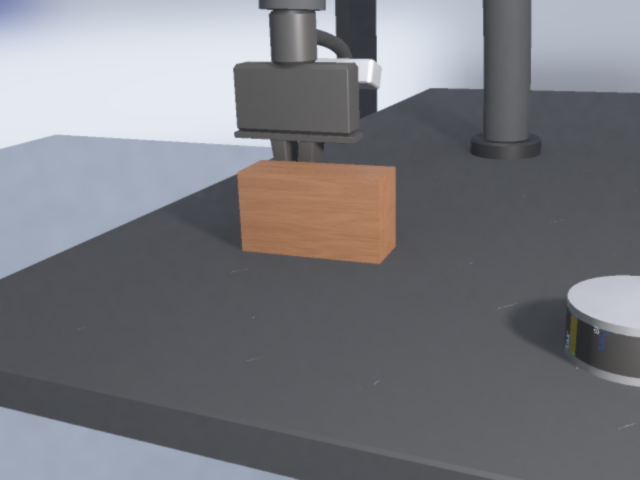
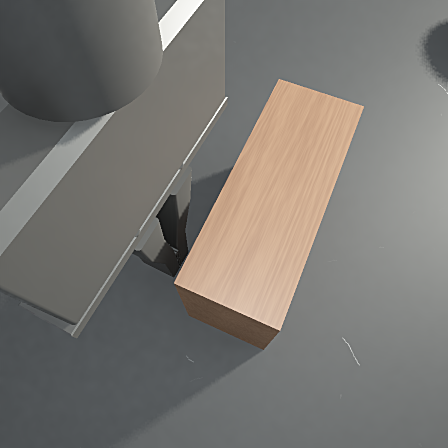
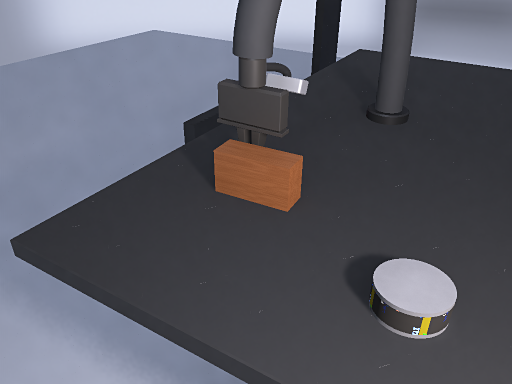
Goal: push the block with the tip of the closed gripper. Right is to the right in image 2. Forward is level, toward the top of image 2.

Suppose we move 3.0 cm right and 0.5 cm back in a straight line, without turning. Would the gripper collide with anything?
Yes.
